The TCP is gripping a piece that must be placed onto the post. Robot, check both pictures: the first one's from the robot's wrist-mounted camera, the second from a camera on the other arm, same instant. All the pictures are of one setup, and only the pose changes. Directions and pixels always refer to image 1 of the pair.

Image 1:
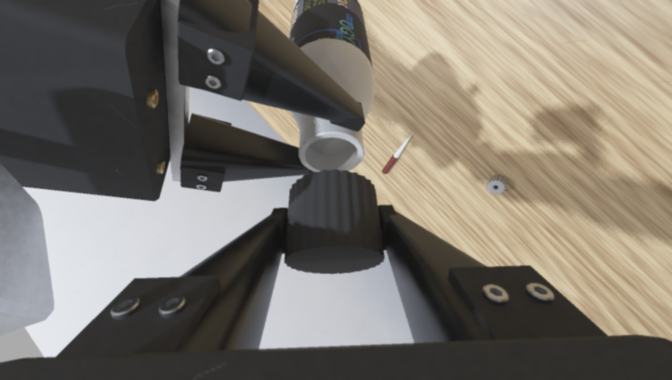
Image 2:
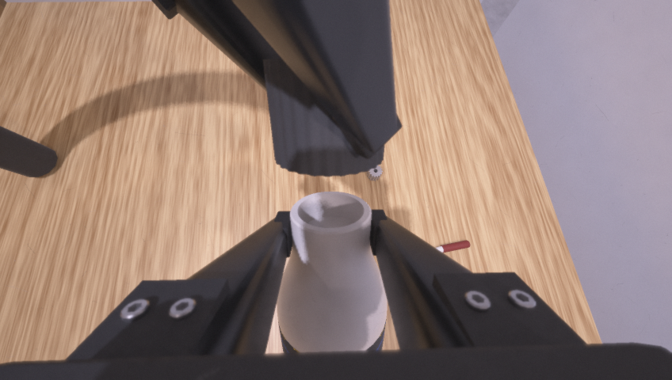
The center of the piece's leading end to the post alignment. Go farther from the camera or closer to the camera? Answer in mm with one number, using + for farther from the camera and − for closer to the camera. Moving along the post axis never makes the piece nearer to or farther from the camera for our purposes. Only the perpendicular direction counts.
0.2
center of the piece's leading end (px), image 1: (332,194)
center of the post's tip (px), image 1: (331,156)

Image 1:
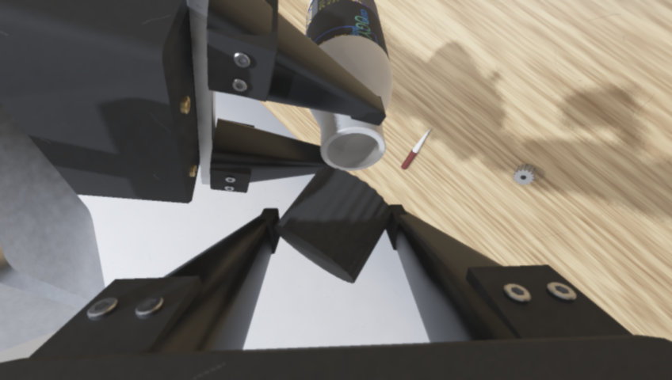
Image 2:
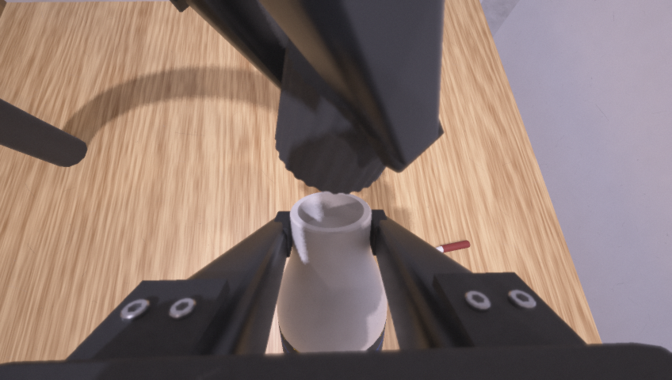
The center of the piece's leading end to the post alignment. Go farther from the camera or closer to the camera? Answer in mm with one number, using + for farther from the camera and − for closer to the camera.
0.5
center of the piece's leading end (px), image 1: (352,197)
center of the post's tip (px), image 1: (353,152)
